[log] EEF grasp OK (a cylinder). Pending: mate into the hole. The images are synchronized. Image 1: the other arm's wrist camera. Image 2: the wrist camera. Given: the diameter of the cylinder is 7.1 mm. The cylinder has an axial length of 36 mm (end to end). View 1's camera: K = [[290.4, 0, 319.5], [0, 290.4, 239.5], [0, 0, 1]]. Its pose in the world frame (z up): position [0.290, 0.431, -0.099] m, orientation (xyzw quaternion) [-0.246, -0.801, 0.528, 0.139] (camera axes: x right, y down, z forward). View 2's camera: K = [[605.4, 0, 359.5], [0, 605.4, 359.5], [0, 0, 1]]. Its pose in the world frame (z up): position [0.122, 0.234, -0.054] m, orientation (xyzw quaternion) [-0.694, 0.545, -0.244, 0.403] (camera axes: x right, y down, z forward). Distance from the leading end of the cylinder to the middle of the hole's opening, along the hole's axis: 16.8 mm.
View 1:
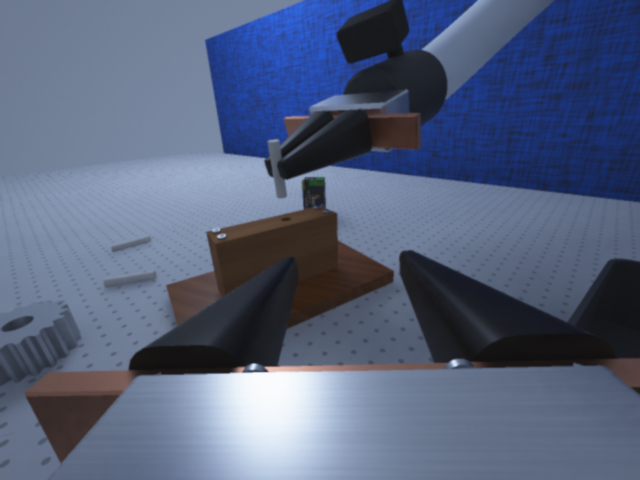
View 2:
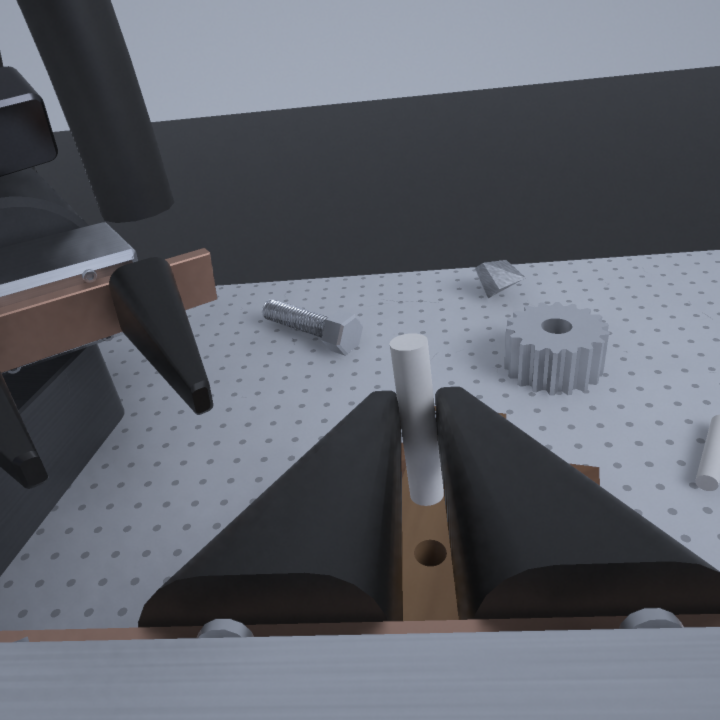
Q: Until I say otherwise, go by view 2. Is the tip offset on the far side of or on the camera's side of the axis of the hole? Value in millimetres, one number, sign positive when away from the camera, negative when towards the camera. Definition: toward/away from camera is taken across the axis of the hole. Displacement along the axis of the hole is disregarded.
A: 1.8
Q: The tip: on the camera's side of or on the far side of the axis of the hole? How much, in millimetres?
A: Far side, 1.8 mm
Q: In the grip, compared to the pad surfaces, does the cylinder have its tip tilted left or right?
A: Right
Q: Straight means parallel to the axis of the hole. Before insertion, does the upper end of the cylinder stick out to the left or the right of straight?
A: left
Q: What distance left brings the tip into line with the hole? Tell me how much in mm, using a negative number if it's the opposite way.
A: 0.0
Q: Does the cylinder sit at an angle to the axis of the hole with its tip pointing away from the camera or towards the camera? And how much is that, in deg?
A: Towards, 6°
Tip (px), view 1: (282, 196)
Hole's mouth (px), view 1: (286, 219)
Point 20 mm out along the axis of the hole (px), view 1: (283, 191)
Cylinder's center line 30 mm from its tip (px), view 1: (275, 151)
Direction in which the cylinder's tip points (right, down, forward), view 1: [0.08, 0.86, 0.50]
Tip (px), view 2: (426, 494)
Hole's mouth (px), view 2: (430, 552)
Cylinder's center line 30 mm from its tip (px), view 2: (412, 371)
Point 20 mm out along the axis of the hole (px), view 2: (426, 490)
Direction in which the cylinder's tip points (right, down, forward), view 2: [0.14, 0.88, 0.45]
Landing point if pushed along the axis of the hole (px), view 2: (429, 546)
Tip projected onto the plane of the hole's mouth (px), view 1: (284, 220)
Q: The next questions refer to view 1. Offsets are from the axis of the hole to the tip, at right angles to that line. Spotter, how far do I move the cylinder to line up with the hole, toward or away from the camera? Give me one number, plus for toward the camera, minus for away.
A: -1.1 mm
